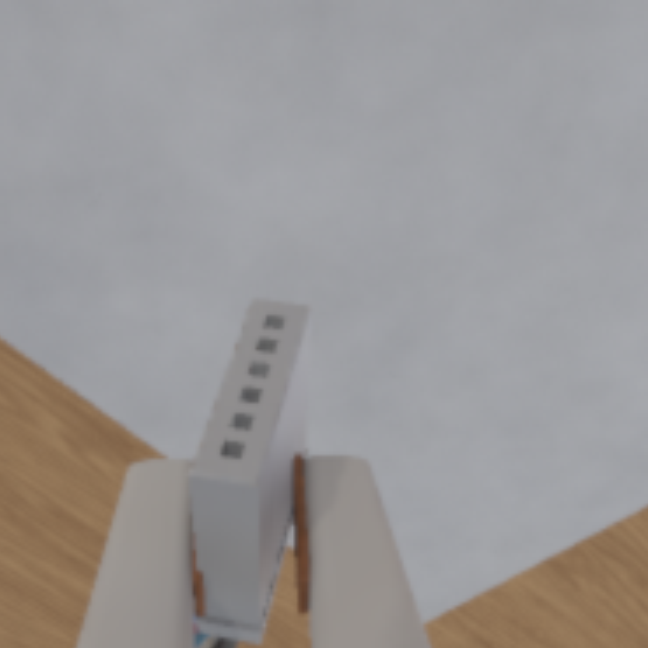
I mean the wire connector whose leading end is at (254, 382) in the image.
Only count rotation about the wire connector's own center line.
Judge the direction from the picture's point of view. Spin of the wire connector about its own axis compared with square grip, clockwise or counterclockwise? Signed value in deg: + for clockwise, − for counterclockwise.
14

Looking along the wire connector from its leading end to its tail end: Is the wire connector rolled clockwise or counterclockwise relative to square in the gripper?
Clockwise

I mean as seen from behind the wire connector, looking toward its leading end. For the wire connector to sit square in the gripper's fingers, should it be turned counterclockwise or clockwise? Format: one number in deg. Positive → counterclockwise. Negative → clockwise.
-14

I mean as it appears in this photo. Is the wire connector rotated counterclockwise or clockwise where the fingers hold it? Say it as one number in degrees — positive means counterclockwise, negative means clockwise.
-14
